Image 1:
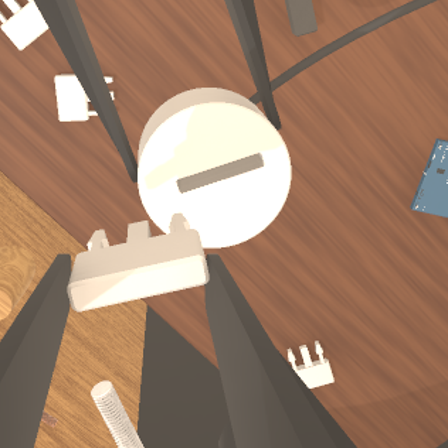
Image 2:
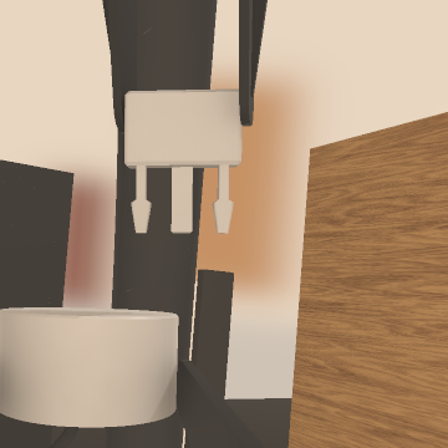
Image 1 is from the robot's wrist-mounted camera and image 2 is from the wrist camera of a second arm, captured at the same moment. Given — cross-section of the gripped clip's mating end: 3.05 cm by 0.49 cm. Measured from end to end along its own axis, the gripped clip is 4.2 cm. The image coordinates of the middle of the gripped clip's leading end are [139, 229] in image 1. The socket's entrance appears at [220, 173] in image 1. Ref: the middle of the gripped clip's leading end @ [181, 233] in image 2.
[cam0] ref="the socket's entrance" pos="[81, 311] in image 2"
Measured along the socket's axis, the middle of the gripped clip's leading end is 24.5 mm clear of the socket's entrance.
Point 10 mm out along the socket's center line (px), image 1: [224, 182]
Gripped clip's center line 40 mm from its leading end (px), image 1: [138, 282]
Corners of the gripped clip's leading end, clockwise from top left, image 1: [94, 231], [181, 212], [184, 227], [97, 245]
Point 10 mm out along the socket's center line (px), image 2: [82, 278]
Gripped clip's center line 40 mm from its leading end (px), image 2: [183, 98]
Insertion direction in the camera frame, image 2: [-0.03, 1.00, -0.02]
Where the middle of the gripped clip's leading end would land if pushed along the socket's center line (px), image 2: [179, 314]
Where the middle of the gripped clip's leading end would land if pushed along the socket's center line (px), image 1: [140, 200]
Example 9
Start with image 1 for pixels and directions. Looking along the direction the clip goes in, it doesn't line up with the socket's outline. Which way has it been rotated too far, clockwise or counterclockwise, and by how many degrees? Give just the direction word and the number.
clockwise 7
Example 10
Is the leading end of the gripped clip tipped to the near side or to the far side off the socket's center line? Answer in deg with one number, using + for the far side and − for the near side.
5
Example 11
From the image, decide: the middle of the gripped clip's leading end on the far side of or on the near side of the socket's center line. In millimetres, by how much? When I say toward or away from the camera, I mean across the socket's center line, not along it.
Far side, 5 mm
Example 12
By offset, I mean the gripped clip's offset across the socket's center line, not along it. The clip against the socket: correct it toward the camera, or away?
toward the camera
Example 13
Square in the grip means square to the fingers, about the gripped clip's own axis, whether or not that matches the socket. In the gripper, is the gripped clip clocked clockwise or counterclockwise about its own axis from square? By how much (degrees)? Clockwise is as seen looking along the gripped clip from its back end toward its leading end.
Counterclockwise, 13°
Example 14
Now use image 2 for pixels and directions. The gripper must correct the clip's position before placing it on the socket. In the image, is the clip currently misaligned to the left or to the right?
To the right
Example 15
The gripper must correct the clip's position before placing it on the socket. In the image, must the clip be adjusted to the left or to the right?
To the left
